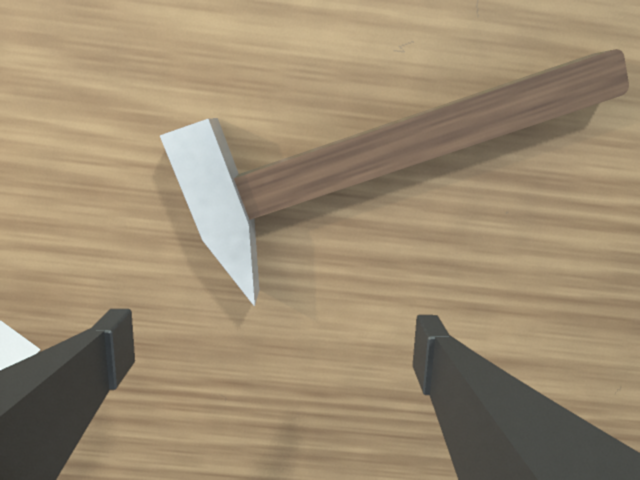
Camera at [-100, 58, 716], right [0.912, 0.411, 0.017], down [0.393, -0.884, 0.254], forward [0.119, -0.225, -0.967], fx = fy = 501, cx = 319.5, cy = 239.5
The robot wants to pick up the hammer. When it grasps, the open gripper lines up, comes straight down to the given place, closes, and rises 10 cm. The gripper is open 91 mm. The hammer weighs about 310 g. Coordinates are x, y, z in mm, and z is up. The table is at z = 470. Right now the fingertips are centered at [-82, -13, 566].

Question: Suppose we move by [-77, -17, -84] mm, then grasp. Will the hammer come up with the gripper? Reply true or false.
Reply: false
